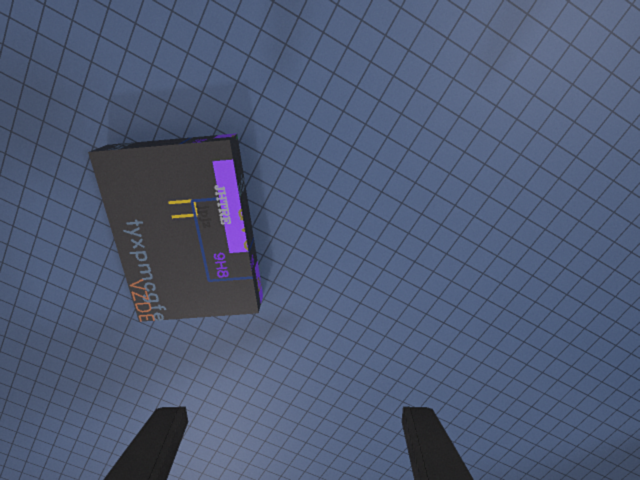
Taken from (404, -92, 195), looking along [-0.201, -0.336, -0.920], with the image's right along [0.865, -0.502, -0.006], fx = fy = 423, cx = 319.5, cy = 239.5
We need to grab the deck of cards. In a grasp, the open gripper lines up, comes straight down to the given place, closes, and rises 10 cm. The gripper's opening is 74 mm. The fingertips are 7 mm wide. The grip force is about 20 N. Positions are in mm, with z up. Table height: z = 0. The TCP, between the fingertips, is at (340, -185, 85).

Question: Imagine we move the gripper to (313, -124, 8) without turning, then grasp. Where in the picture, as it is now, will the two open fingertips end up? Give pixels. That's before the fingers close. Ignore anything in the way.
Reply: (113, 227) and (268, 227)

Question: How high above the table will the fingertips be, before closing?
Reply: 8 mm

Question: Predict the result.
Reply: It's held firmly, and lifts cleanly.
